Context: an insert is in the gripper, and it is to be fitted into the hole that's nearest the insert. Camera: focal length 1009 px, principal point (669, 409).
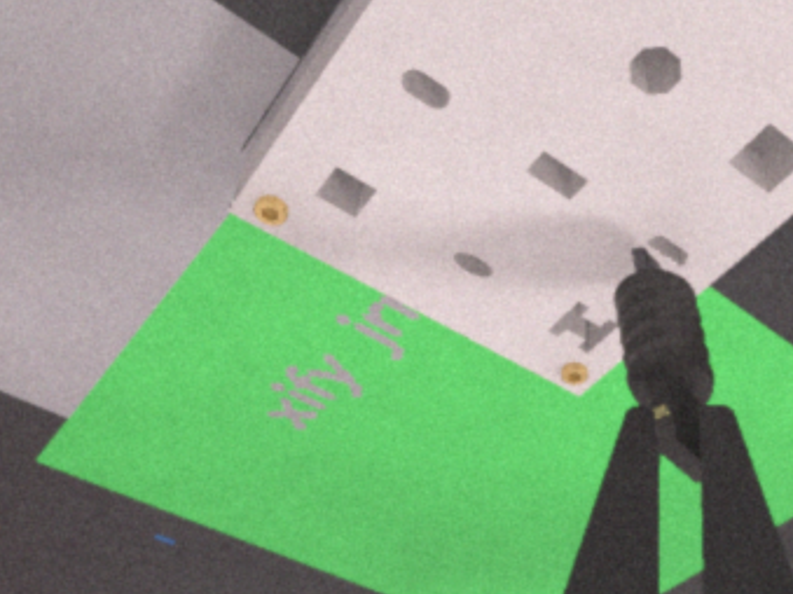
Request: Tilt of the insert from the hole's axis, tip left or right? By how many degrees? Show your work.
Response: Tip at (647, 258)
30 mm back along its center line: (671, 383)
If it were straight, that would be at (653, 378)
The difference has a component of 17.5 px right
At about 6.1 px/mm, that's 17.5 / 6.1 = 2.9 mm
Its rear end leans asin(2.9 / 30) = 6° that way, so its tip points left
Answer: Left, 6°
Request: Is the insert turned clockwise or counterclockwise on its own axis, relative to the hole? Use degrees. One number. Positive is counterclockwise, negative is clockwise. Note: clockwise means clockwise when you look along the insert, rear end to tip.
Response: -17
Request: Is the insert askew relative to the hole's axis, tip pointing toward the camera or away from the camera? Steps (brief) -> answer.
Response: Tip at (647, 258)
30 mm back along its center line: (671, 383)
If it were straight, that would be at (653, 378)
The difference has a component of 6.4 px away from the camera
At about 4.14 px/mm, that's 6.4 / 4.14 = 1.5 mm
Its rear end leans asin(1.5 / 30) = 3° that way, so its tip points toward the camera
Answer: Toward
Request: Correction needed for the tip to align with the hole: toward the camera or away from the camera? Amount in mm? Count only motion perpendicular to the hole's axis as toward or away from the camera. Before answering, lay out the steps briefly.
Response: Tip at (647, 258), hole at (669, 250)
Gap along the axis ≈ 2.6 mm
Pushed straight in, it lands at (646, 249)
Its miss has a component of 2.2 px toward the camera
Scale that way ≈ 4.2 px/mm
Offset = 2.2 / 4.2 = 0.5 mm
Answer: Away, 0.5 mm
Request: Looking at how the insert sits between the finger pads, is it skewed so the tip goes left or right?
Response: Left
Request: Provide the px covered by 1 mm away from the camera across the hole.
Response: 4.2
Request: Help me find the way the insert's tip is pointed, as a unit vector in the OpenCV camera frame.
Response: [-0.15, -0.78, 0.61]
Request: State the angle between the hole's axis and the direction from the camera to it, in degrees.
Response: 40°
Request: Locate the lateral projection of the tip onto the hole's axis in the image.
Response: (670, 259)
